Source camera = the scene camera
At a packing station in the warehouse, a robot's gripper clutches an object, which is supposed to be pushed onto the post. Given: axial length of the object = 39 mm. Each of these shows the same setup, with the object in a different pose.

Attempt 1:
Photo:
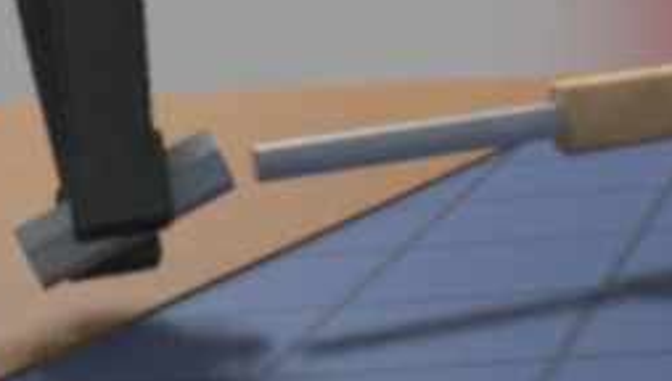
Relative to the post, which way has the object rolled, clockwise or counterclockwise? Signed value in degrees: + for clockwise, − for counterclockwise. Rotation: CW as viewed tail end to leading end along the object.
-28
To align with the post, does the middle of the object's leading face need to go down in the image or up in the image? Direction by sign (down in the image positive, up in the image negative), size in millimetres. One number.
+2.2
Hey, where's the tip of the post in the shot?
(255, 164)
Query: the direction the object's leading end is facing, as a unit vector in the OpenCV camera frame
[0.84, -0.44, 0.33]
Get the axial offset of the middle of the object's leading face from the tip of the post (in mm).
4.2 mm

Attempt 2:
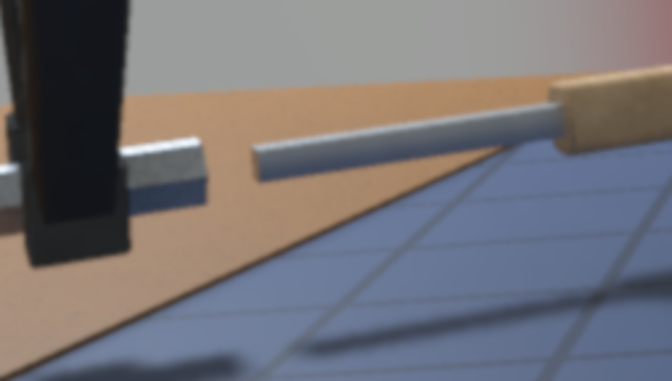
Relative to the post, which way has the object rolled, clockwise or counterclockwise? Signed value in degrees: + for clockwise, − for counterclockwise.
0
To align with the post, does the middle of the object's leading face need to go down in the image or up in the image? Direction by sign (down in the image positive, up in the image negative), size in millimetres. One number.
+0.2
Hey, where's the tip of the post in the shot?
(255, 164)
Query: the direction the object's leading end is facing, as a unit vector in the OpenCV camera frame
[0.91, -0.08, 0.40]
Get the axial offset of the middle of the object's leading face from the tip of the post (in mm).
9.8 mm

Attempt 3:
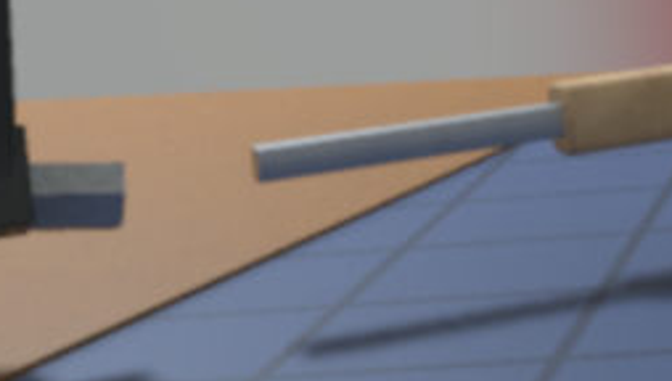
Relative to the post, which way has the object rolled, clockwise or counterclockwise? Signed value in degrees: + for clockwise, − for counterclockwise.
-13
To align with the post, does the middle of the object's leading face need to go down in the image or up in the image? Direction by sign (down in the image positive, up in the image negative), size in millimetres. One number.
-2.0
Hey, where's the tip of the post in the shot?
(255, 164)
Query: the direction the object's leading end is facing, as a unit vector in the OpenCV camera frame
[0.92, 0.05, 0.39]
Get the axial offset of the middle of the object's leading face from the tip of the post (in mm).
25.1 mm

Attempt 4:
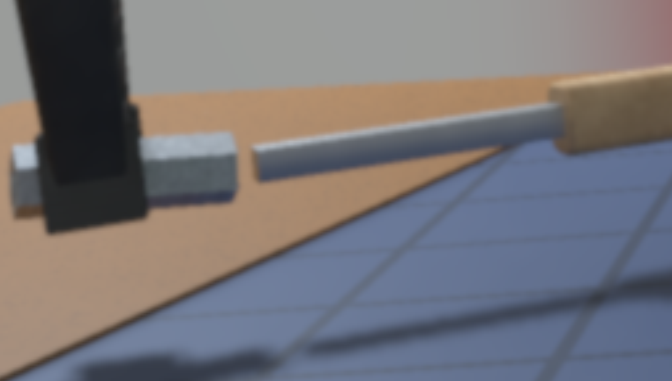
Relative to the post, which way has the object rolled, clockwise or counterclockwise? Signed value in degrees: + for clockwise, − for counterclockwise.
-30
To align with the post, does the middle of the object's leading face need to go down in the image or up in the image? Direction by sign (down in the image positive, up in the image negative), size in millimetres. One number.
+0.1
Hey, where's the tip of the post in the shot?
(255, 164)
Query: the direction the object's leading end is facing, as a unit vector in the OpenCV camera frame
[0.91, 0.00, 0.41]
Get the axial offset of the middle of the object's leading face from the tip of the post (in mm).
4.2 mm

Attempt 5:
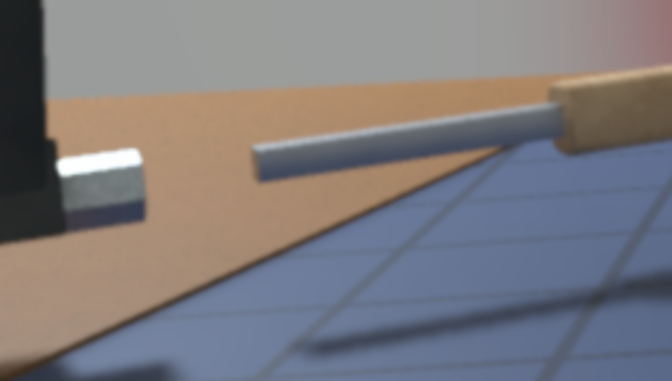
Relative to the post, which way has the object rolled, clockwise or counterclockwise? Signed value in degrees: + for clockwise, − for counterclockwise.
+13
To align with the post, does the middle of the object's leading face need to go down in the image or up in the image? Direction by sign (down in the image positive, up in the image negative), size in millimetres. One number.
-0.7
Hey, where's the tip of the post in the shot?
(255, 164)
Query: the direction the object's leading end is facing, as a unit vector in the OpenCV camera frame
[0.92, -0.08, 0.39]
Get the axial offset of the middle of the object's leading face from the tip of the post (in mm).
20.8 mm

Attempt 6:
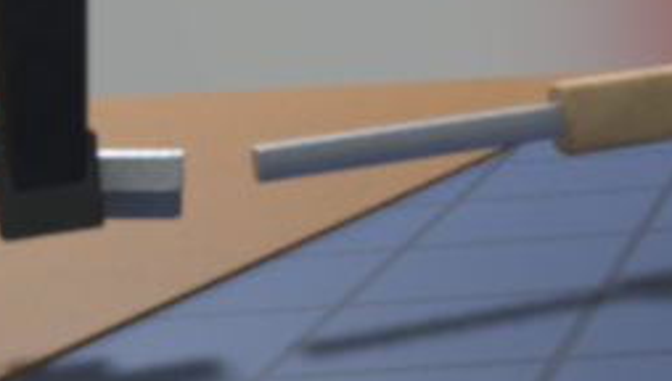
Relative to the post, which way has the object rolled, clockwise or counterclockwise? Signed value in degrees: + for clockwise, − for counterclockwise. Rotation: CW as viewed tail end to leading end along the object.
0
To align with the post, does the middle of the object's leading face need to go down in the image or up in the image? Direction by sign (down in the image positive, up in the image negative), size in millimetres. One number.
-1.6
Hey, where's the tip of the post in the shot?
(255, 164)
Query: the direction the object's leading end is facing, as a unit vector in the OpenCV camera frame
[0.98, 0.03, 0.21]
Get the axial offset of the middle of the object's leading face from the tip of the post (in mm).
13.9 mm

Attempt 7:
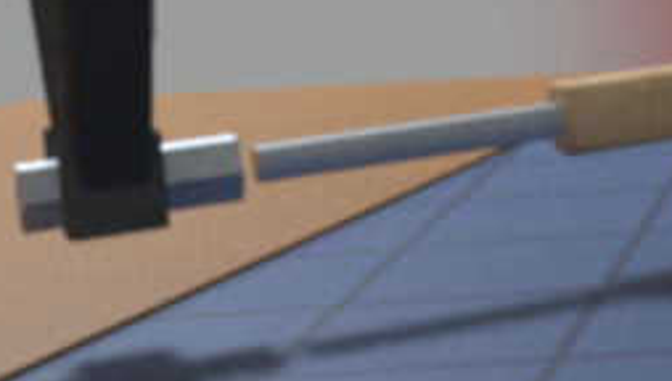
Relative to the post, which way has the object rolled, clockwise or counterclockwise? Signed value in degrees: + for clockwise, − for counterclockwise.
0
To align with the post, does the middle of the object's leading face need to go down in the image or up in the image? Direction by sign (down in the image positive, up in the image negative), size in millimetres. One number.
0.0
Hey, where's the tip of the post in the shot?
(255, 164)
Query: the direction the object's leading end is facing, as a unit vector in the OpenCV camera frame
[0.92, -0.08, 0.39]
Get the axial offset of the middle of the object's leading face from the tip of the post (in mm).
3.2 mm

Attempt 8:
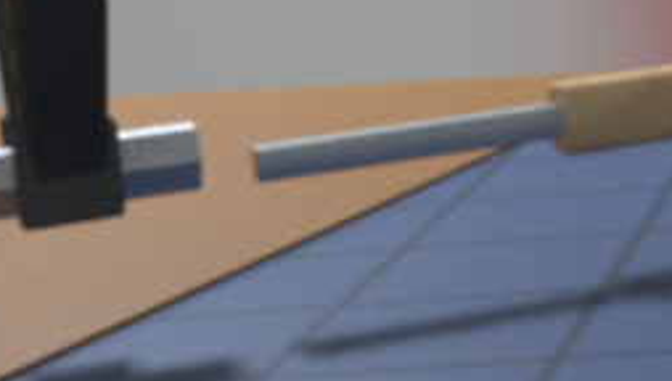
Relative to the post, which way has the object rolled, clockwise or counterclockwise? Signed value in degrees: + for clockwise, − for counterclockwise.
0
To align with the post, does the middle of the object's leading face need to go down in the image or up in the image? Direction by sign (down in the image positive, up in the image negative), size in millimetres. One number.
+3.2
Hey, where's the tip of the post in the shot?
(255, 164)
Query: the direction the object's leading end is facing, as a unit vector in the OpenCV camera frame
[0.91, -0.08, 0.39]
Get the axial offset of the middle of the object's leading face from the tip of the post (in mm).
10.5 mm
